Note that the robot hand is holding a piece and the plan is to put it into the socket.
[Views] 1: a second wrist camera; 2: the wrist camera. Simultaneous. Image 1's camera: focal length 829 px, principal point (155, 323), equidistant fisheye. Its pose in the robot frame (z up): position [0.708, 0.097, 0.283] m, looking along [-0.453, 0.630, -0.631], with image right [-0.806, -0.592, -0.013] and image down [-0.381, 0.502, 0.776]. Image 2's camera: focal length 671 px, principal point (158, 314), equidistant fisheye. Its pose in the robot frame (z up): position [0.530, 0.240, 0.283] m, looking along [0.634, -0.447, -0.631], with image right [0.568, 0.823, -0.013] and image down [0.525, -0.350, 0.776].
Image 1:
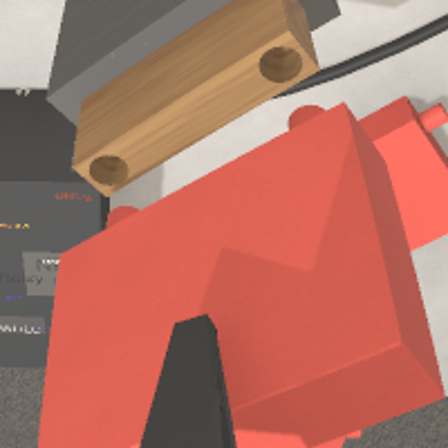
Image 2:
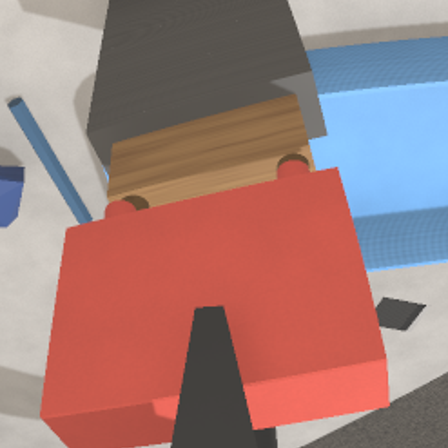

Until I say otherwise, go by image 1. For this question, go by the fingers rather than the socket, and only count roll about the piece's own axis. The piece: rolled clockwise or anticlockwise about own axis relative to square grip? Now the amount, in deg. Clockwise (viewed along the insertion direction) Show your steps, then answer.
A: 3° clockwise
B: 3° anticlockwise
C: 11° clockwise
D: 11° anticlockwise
Across its leading end, its midline runs from (112, 226) to (326, 110)
Square in the fingers, that would run from (98, 211) to (336, 129)
So it's rolled about 11° anticlockwise
Answer: D
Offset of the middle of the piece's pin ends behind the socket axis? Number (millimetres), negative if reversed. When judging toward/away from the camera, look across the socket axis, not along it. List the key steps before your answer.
Image 1: leading end at (213, 170), socket at (190, 119)
Image 2: leading end at (204, 191), socket at (211, 186)
Let g be the gap along the axis, d the offset away from image 1's camera, and s the offset to the right in image 1
s ≈ 4.4 mm
In image 1 it looks 11.2 mm out along the axis: 0.6 g + 0.8 d - 0.02 s = 11.2
In image 2 it looks 1.1 mm out along the axis: 0.64 g - 0.71 d - 0.28 s = 1.1
Solving: g = 10.5 mm, d = 6.2 mm
Answer: 6.2
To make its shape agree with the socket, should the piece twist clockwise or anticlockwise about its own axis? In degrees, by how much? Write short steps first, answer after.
Across its leading end, its midline runs from (112, 226) to (326, 110)
Matched to the socket, that would run from (114, 228) to (324, 107)
So it's rolled about 2° clockwise
Answer: 2° anticlockwise
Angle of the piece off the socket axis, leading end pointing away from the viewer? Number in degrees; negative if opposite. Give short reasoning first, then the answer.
If it were straight, the piece would be seen about 40° from end-on
It's seen about 40° from end-on
Its back end leans 40 - 40 = 0°
Answer: 0
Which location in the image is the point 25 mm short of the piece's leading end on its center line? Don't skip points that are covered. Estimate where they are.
(217, 255)
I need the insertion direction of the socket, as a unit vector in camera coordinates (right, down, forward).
[0.01, -0.78, 0.63]
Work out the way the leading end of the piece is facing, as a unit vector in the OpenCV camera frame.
[0.01, -0.78, 0.63]
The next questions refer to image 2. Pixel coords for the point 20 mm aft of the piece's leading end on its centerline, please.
(207, 244)
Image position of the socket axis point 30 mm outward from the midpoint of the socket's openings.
(216, 263)
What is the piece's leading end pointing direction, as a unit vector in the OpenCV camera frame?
[0.01, -0.78, 0.63]
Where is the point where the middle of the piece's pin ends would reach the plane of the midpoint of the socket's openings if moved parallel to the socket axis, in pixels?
(203, 166)
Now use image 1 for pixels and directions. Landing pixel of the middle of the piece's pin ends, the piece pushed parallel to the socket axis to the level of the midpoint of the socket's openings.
(211, 140)
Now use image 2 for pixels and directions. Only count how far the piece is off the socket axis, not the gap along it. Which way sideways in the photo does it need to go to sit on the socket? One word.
right
